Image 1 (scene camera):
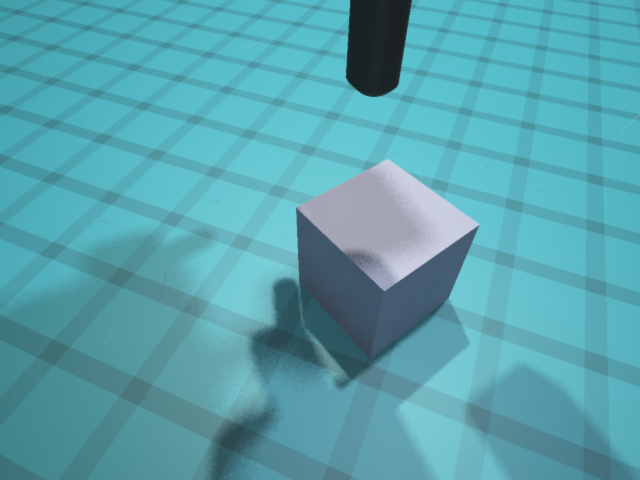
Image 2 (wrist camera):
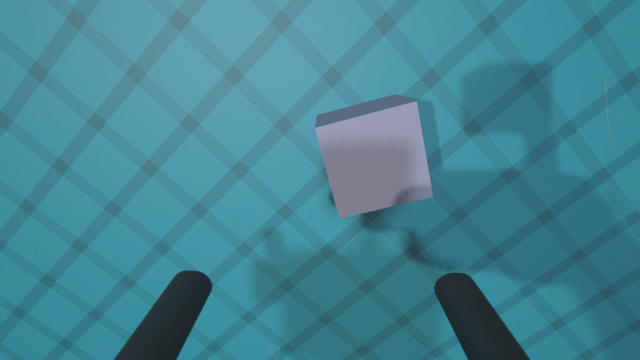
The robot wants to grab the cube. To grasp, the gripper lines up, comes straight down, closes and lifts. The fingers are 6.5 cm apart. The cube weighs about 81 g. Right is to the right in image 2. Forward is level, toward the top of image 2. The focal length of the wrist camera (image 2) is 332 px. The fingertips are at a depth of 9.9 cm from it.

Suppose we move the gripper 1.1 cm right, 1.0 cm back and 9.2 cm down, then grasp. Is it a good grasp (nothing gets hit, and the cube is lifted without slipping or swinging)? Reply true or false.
false

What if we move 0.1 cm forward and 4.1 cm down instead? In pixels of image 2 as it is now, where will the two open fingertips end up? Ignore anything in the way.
[245, 221] and [403, 222]
